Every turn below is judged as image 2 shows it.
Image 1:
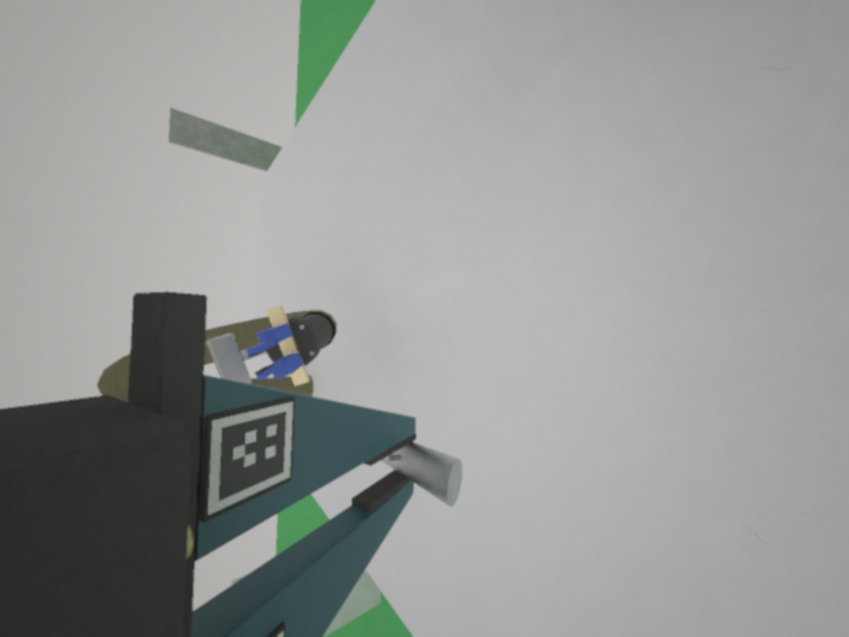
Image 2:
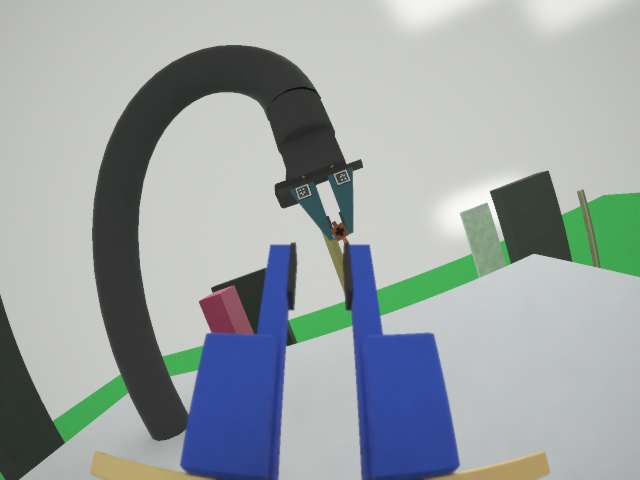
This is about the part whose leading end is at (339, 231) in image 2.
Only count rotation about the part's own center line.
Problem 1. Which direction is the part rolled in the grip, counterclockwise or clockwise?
Counterclockwise
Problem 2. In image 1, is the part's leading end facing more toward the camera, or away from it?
Away
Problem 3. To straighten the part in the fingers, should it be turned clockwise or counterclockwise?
Clockwise
